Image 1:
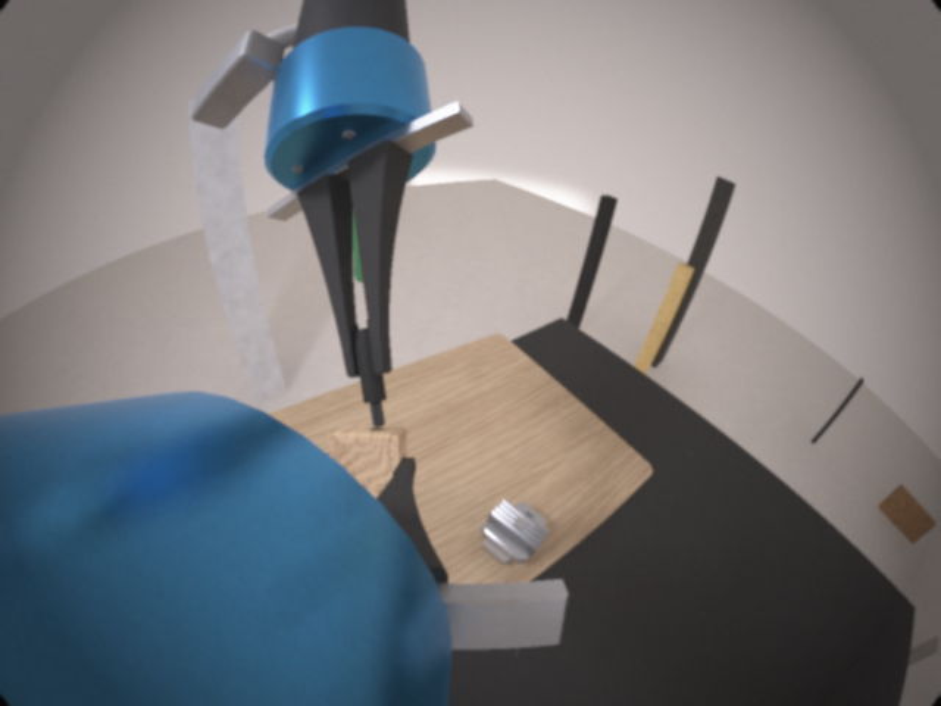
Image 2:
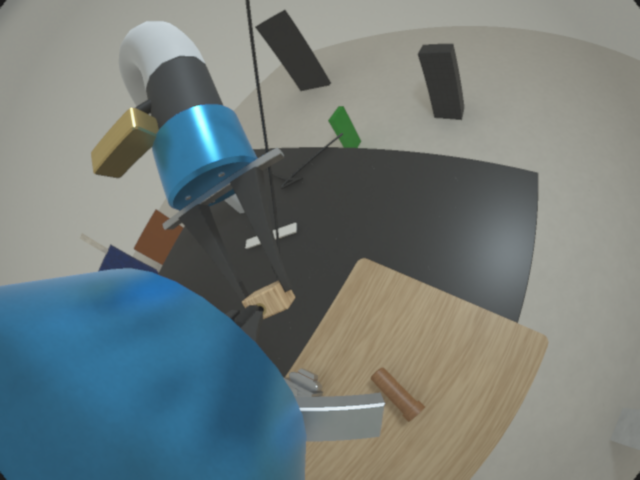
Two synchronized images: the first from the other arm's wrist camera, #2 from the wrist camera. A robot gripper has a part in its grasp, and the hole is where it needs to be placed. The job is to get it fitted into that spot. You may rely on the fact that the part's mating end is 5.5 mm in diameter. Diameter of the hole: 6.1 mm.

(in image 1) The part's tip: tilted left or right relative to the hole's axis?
Right
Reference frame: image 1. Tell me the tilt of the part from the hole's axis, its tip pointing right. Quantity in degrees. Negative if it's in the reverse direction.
8
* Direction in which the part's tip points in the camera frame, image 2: [-0.02, 0.00, 1.00]
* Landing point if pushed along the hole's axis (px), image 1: [379, 430]
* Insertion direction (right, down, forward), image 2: [0.10, -0.08, 0.99]
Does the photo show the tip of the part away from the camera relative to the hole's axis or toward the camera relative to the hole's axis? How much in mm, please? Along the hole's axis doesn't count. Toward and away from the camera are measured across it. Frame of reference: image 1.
3 mm toward
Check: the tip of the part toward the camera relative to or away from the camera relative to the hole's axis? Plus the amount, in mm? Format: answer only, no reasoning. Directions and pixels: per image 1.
3 mm toward
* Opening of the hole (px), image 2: [260, 309]
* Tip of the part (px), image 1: [379, 426]
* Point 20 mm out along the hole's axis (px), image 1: [376, 384]
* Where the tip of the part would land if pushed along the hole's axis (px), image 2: [256, 306]
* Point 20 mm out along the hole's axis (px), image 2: [250, 319]
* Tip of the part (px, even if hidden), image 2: [255, 307]
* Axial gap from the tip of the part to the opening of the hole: 2 mm
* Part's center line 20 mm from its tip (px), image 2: [248, 315]
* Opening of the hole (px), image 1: [377, 429]
